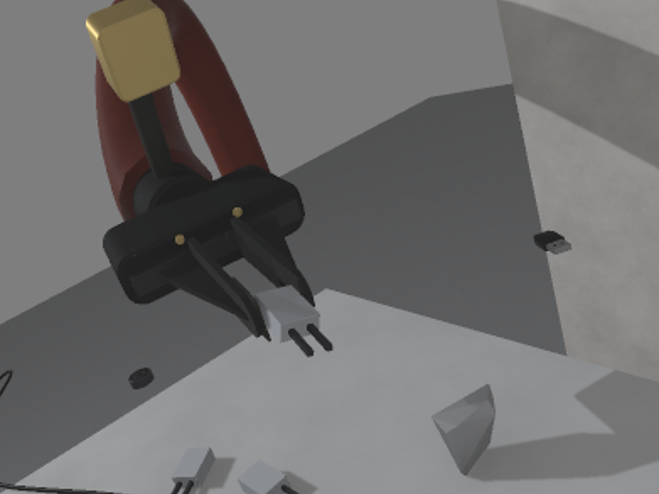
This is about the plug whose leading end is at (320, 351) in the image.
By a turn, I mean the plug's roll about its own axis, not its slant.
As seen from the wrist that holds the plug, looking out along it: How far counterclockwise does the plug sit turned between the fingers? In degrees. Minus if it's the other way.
16
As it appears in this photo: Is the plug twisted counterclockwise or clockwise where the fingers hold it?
Clockwise
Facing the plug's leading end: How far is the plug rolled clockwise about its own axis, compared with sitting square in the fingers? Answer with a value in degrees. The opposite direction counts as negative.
16
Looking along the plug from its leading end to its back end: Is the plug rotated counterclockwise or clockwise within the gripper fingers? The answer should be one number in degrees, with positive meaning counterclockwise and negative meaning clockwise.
-16
